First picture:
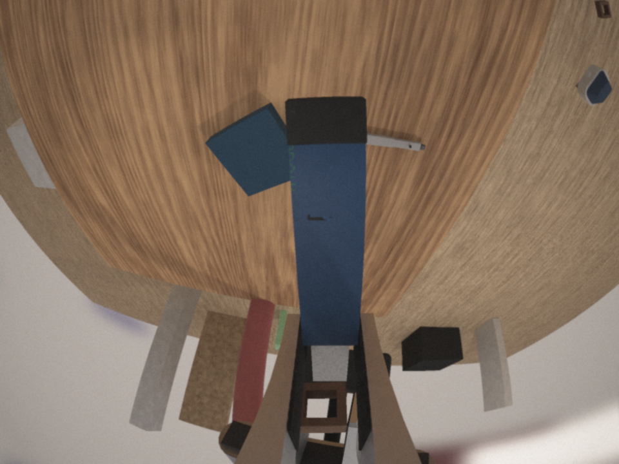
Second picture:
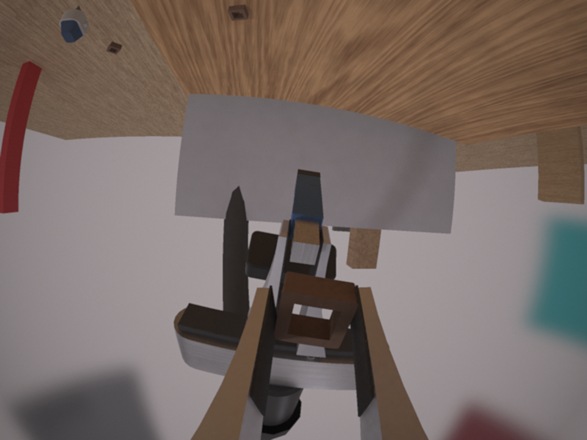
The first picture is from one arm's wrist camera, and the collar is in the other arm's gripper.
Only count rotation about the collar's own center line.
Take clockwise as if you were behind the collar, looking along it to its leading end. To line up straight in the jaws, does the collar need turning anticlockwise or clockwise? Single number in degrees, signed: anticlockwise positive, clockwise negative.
12

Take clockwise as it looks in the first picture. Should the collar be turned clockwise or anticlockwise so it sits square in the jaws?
Clockwise

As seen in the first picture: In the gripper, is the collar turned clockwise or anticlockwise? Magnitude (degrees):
12° anticlockwise

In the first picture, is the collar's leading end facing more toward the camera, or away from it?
Toward
